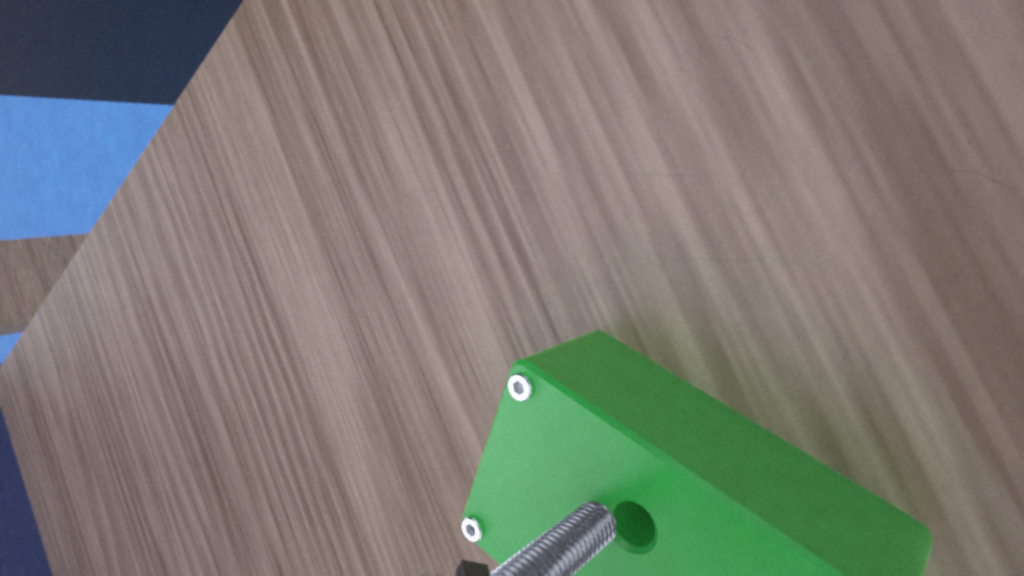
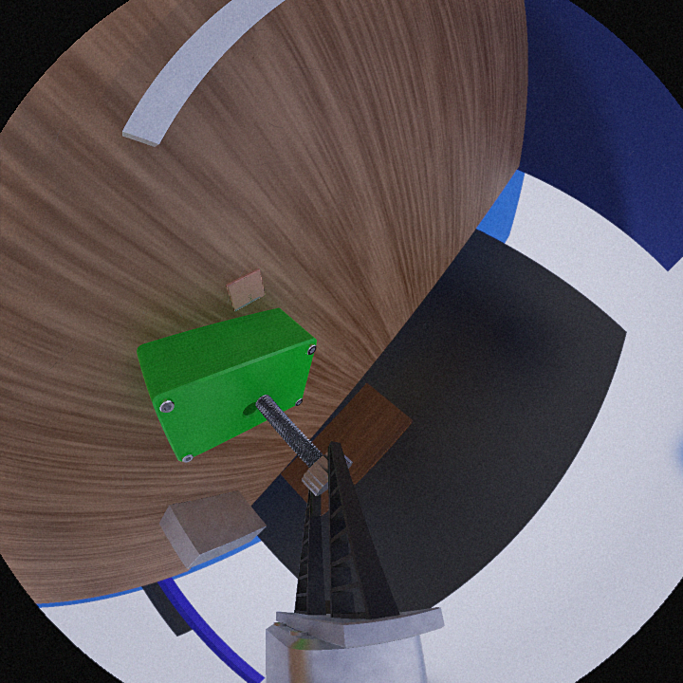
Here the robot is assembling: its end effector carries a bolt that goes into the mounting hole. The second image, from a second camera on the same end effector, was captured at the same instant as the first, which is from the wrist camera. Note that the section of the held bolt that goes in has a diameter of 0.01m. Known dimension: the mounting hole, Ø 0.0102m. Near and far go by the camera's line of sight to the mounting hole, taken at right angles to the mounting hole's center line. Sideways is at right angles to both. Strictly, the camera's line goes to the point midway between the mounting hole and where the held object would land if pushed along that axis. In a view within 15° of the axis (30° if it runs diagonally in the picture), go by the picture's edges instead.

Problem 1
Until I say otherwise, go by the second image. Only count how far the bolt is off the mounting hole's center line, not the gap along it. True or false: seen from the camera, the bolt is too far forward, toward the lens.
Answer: True
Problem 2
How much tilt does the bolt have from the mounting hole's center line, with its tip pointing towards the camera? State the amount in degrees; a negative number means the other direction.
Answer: 0
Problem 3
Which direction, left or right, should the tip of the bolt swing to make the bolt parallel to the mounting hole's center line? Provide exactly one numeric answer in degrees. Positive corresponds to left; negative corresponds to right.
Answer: 0
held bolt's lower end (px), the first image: [598, 521]
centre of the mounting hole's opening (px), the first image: [630, 526]
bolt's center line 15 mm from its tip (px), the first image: [559, 552]
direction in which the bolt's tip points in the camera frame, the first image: [0.62, -0.15, 0.77]
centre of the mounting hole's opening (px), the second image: [251, 410]
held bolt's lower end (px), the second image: [262, 400]
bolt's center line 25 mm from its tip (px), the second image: [290, 433]
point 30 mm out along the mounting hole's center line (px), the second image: [285, 450]
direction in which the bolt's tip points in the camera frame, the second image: [-0.71, -0.56, 0.43]
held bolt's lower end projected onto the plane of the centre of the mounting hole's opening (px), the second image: [262, 400]
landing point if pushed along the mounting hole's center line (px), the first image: [598, 521]
